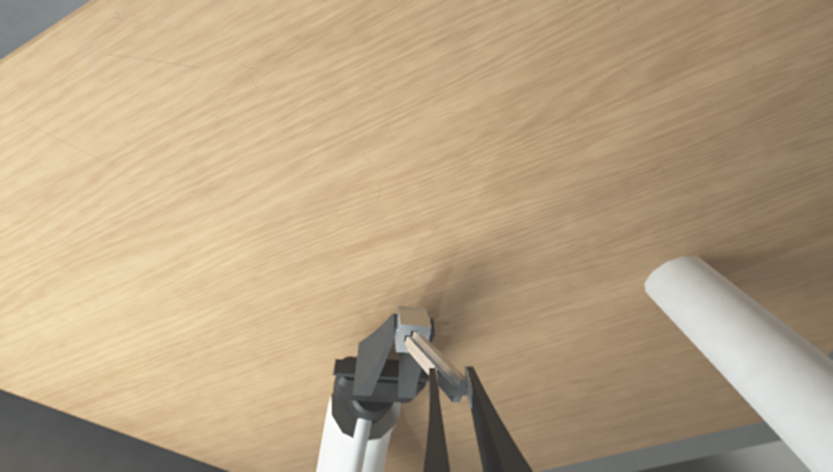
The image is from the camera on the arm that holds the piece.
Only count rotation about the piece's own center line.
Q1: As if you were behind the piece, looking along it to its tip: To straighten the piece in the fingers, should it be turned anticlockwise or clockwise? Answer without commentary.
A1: Anticlockwise

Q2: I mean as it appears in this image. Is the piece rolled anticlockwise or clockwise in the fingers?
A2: Clockwise

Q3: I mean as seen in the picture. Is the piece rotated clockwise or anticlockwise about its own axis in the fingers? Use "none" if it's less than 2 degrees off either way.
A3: Clockwise
